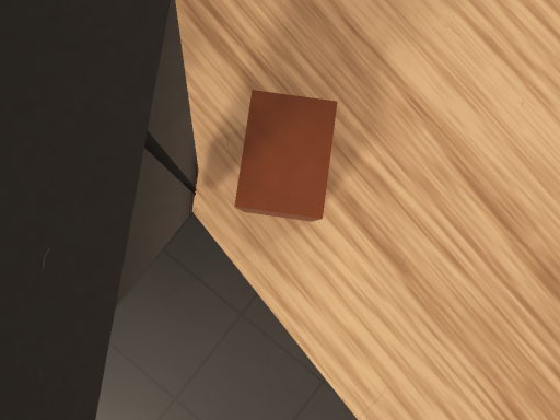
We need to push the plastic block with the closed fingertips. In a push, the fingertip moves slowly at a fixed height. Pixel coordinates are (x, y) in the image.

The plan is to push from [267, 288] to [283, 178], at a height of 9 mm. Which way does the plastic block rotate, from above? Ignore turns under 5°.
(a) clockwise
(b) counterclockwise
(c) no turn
c
